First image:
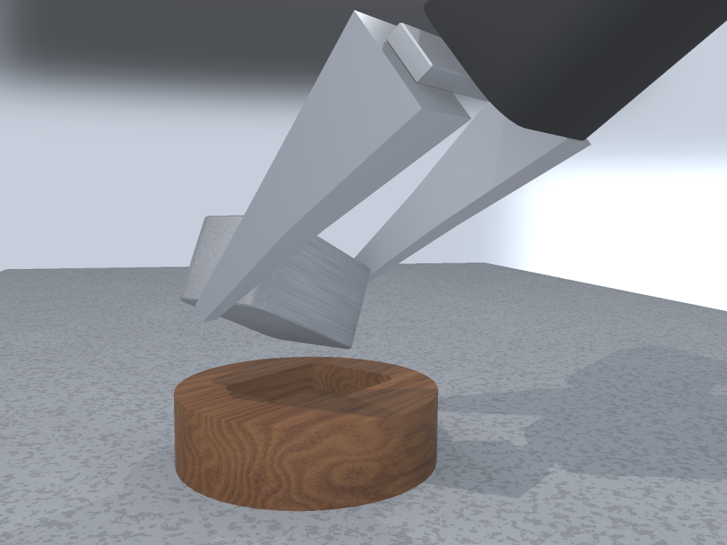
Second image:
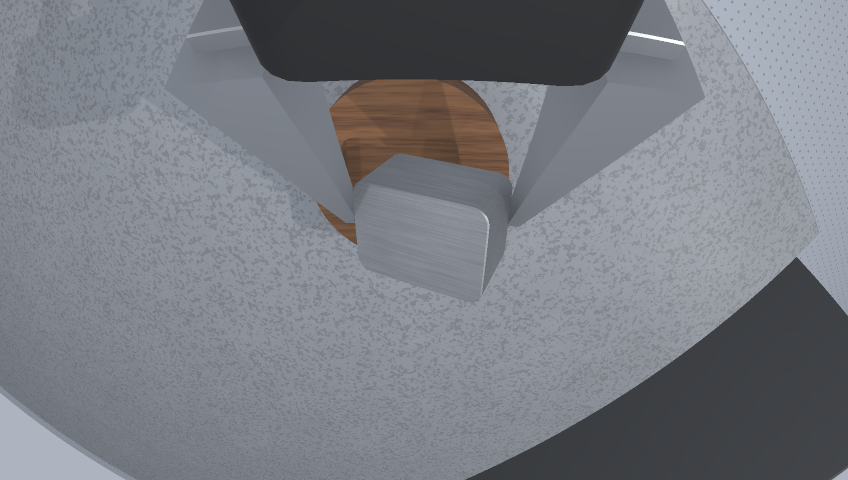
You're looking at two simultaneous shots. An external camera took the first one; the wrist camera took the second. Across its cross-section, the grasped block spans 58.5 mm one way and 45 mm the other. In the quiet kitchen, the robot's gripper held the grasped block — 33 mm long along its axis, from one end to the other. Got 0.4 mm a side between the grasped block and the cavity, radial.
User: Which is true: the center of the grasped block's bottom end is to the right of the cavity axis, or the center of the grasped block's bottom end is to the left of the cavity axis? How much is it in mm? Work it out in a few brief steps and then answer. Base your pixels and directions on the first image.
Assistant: Leading end at (267, 325), cavity at (311, 382)
Gap along the axis ≈ 27.0 mm
Pushed straight in, it lands at (268, 394)
Its miss has a component of 43.2 px left
Scale that way ≈ 2.53 px/mm
Offset = 43.2 / 2.53 = 17.1 mm
So: 17.1 mm left
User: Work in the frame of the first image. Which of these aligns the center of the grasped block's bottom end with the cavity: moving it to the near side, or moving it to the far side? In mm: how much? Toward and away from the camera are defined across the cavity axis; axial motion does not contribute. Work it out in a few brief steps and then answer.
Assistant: The first image: leading end at (267, 325), cavity at (311, 382)
The second image: leading end at (447, 206), cavity at (399, 179)
Let g be the gap along the axis, d the offset away from the first image's camera, and s the offset to the right in the first image
s ≈ -17.1 mm
In the first image it looks 21.7 mm out along the axis: 0.97 g + 0.25 d + 0.01 s = 21.7
In the second image it looks 8.5 mm out along the axis: 0.43 g + 0.73 d - 0.53 s = 8.5
Solving: g = 26.8 mm, d = -16.6 mm
So: 16.6 mm to the far side
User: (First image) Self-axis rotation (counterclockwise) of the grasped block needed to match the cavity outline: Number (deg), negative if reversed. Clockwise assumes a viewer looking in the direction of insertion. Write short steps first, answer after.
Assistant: Across its leading end, its midline runs from (228, 320) to (311, 330)
Matched to the cavity, that would run from (228, 320) to (311, 330)
So it's rolled about 0°
So: 0
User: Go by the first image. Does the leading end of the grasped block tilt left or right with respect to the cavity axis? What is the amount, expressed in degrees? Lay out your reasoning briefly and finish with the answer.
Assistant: Leading end at (267, 325)
20 mm back along its center line: (281, 275)
If it were straight, that would be at (267, 272)
The difference has a component of 13.8 px right
At about 2.64 px/mm, that's 13.8 / 2.64 = 5.2 mm
Its tail end leans asin(5.2 / 20) = 15° that way, so its leading end points left
So: 15° left
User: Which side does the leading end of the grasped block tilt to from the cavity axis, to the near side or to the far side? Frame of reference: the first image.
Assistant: Near side
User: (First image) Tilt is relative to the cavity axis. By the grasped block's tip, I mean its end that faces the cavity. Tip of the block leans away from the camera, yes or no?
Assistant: No
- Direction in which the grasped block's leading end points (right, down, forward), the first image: [-0.24, 0.94, -0.24]
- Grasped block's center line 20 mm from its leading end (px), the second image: (429, 228)
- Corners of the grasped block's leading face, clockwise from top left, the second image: (391, 152), (512, 176), (502, 261), (394, 232)
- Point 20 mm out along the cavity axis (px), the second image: (396, 197)
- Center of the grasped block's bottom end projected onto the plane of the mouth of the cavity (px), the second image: (446, 181)
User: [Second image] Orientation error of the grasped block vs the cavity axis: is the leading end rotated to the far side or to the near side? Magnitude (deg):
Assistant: 3° to the near side
